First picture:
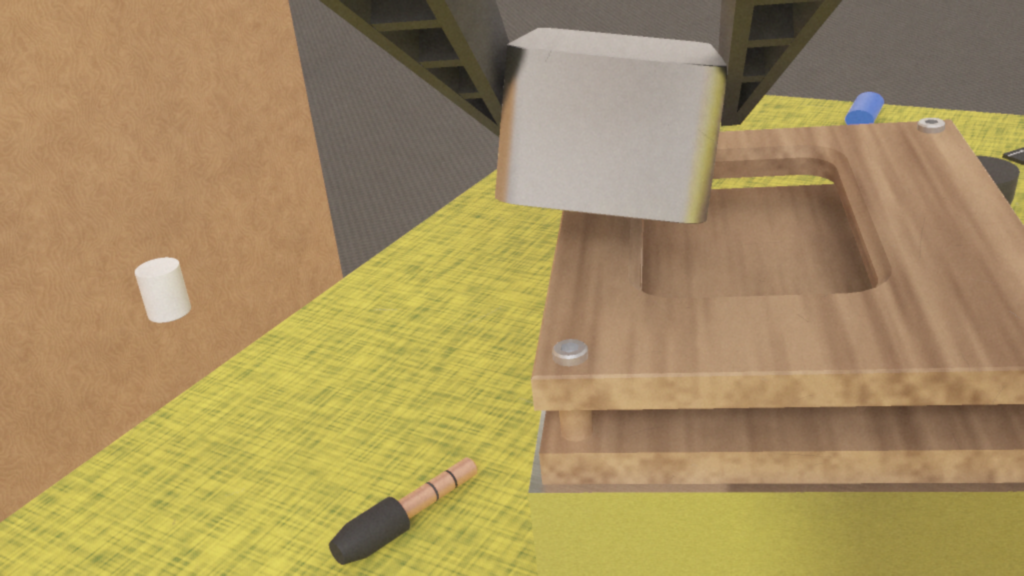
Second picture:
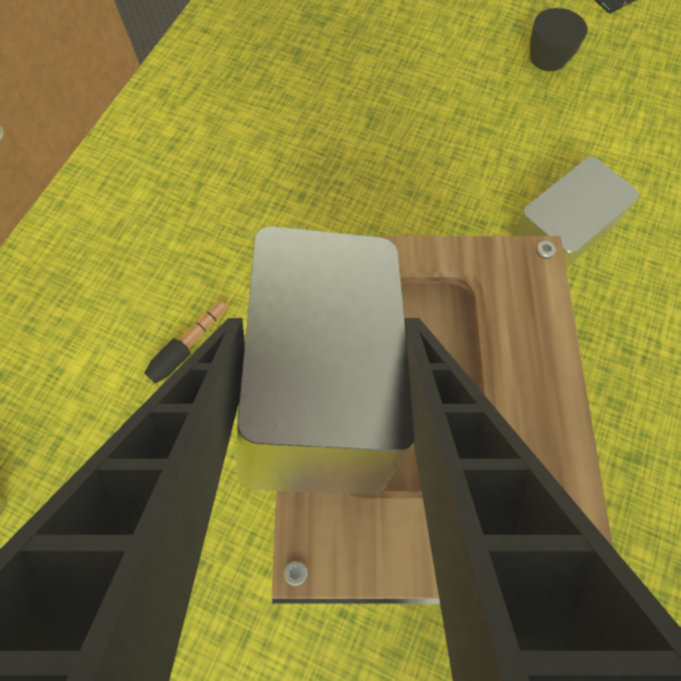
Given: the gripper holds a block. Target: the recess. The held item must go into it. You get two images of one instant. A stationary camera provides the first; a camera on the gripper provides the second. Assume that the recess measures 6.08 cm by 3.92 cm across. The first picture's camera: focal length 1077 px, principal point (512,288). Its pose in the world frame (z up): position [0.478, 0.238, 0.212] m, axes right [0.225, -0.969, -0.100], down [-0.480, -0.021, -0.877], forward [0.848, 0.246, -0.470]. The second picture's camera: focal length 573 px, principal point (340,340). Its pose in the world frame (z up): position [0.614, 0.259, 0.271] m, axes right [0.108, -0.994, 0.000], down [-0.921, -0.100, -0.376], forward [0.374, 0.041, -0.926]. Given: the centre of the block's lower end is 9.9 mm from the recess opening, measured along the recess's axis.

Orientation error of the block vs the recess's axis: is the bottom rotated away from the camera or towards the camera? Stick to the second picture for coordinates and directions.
Towards
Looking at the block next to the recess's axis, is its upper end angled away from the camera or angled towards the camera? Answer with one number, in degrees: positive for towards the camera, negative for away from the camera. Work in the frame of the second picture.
-14
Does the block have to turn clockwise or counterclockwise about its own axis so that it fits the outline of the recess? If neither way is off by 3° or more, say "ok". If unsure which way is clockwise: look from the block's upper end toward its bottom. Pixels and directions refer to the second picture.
ok
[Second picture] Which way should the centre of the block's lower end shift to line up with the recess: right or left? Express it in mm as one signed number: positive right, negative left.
25
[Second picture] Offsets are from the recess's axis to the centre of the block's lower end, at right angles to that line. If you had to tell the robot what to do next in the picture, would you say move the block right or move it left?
I'd say move it right.
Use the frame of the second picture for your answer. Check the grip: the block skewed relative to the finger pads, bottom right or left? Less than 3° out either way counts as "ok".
Left
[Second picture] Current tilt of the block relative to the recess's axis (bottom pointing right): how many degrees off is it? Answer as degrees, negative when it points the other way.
-7
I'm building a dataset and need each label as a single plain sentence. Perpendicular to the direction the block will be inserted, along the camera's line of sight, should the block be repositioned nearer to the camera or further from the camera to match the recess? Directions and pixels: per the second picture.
It should be repositioned further from the camera.
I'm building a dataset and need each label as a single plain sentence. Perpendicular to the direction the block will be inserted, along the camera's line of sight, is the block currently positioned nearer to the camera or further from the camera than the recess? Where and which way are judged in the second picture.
It is positioned nearer to the camera.
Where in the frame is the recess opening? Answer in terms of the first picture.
(747,211)
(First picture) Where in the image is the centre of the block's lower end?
(605,181)
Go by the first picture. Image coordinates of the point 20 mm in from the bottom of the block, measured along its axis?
(617,69)
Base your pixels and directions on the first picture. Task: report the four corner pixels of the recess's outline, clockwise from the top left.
(643,156), (832,147), (885,286), (638,293)
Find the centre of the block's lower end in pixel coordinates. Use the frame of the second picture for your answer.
(314,382)
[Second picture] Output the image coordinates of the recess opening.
(411,373)
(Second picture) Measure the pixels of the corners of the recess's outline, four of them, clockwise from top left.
(338,273), (475,273), (496,490), (338,490)
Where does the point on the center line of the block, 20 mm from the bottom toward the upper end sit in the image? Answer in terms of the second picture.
(325,337)
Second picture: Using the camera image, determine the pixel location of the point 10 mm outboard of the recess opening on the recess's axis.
(416,360)
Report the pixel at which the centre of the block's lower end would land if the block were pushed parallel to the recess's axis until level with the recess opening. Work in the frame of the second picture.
(315,394)
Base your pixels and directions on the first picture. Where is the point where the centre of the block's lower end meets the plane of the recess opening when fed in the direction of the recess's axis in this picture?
(608,230)
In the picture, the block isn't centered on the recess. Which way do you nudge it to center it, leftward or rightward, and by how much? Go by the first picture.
Rightward, 26 mm
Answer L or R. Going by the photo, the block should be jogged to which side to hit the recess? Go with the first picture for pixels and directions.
R
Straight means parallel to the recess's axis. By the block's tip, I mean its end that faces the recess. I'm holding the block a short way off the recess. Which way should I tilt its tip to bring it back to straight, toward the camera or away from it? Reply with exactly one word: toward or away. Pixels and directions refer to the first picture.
away
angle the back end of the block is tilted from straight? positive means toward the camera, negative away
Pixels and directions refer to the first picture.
-12°
